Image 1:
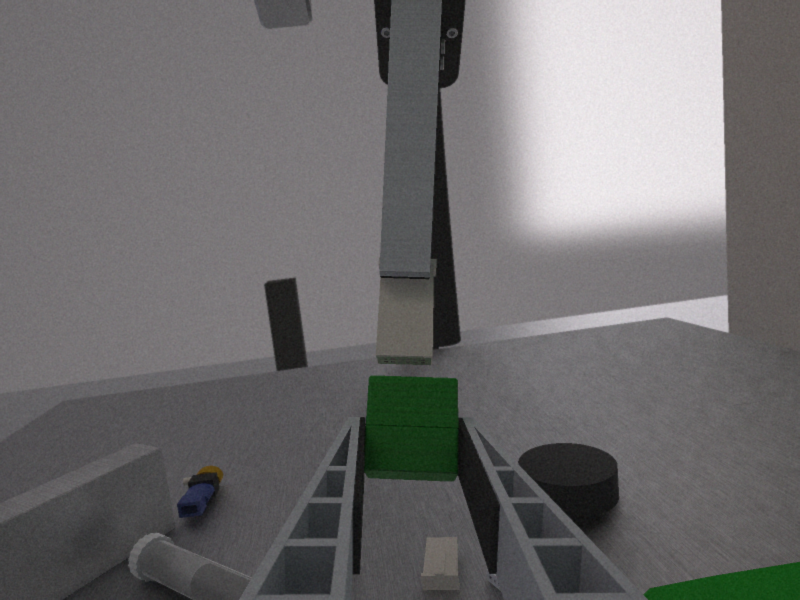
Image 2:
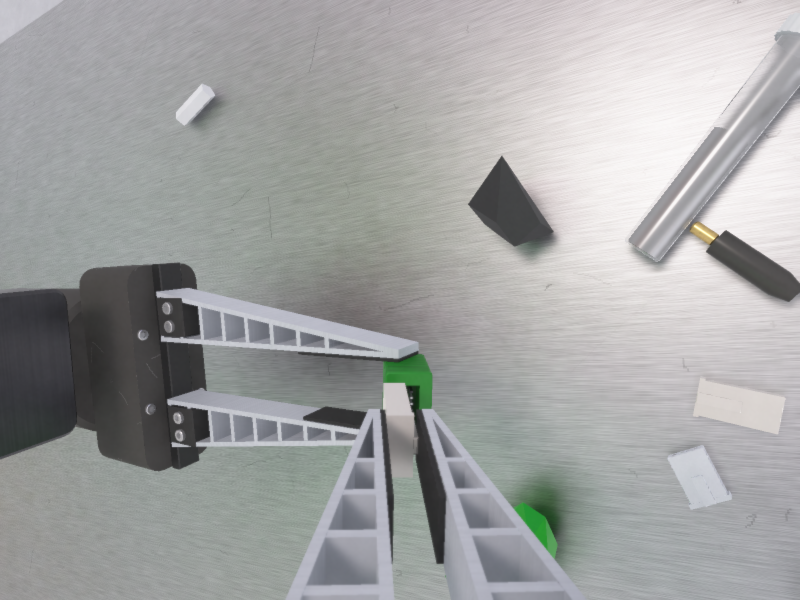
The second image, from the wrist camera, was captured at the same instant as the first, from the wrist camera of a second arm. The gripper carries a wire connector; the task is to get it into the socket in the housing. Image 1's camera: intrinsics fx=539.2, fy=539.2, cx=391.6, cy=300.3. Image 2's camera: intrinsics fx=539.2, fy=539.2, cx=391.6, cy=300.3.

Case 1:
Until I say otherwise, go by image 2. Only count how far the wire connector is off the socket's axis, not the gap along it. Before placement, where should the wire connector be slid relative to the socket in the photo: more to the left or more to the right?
It should be slid more to the right.
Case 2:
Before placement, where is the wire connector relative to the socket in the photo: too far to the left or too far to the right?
It's too far to the left.
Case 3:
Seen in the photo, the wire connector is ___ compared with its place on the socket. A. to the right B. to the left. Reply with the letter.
B
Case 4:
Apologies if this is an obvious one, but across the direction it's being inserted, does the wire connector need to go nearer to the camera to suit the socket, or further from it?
further
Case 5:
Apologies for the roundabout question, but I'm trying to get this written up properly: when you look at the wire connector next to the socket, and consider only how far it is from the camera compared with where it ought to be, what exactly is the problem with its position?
It's too close to the camera
